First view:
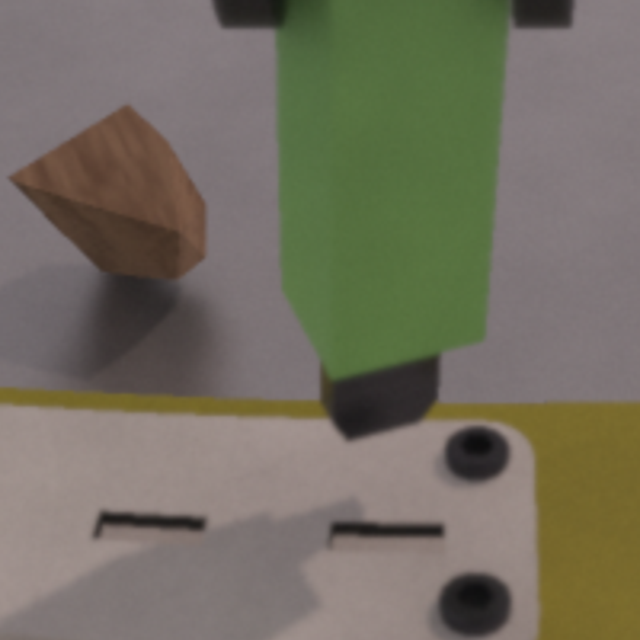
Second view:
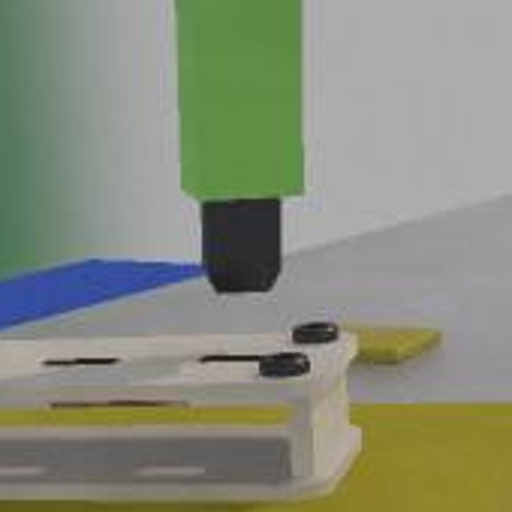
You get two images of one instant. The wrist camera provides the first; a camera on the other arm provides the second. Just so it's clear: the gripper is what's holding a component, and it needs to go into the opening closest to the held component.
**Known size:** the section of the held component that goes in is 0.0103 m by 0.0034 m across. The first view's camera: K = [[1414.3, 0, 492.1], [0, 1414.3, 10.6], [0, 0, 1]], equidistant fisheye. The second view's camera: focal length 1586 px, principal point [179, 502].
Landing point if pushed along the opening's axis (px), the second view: [246, 346]

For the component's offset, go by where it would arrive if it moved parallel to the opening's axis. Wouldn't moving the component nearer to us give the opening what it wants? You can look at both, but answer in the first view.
Yes

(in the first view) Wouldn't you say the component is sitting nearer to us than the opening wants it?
No
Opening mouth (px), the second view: [238, 358]
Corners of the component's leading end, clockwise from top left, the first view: [338, 425], [410, 406], [420, 423], [347, 442]
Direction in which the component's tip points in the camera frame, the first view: [-0.06, 0.89, 0.45]

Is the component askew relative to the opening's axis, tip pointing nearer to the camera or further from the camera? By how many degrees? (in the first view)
Further, 1°
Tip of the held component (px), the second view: [242, 291]
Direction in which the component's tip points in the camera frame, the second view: [0.03, 0.95, 0.32]
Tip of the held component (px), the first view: [379, 424]
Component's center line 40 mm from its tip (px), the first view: [387, 45]
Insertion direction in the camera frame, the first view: [0.00, 0.90, 0.44]

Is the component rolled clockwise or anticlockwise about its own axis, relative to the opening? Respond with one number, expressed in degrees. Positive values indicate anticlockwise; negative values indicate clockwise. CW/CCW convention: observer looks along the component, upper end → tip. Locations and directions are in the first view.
26

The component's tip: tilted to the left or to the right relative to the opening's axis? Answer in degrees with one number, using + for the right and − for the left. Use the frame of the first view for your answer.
-3

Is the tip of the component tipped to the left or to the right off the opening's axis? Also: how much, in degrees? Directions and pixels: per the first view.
Left, 3°
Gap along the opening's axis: 8 mm
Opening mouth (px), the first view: [386, 537]
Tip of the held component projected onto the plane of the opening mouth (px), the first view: [383, 481]
